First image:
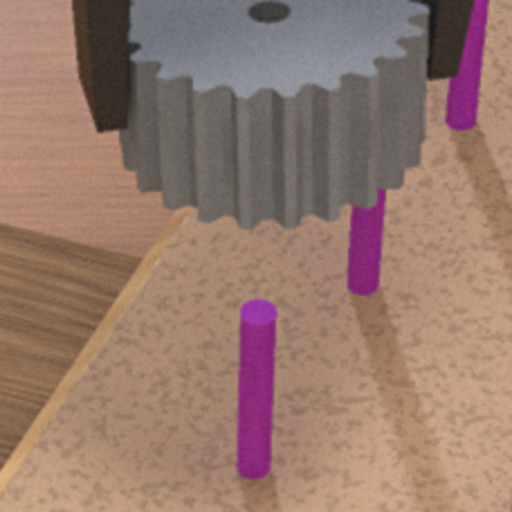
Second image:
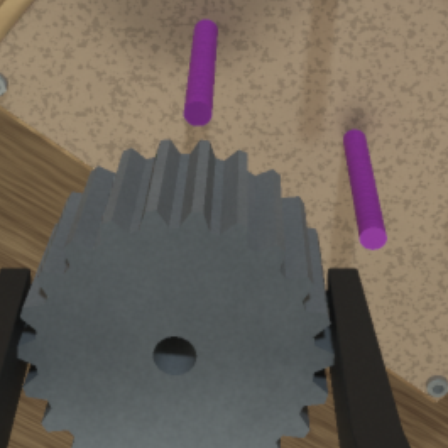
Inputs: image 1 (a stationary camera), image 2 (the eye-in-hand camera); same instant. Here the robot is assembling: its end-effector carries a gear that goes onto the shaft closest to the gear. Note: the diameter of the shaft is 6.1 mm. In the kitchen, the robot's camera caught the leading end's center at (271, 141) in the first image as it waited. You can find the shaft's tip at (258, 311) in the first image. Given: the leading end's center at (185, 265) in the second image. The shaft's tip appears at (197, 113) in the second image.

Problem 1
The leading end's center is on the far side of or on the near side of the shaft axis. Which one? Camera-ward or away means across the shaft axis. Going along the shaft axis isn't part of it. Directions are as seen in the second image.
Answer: far side
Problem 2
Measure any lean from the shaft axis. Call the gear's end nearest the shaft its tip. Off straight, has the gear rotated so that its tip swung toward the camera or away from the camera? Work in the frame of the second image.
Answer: Away from the camera
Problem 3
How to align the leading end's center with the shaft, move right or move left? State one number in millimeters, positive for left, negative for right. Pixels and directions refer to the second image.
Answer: 0.4
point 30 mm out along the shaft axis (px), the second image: (188, 205)
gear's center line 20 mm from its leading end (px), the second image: (176, 343)
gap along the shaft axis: 40.6 mm
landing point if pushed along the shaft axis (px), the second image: (198, 130)
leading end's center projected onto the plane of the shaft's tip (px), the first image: (265, 329)
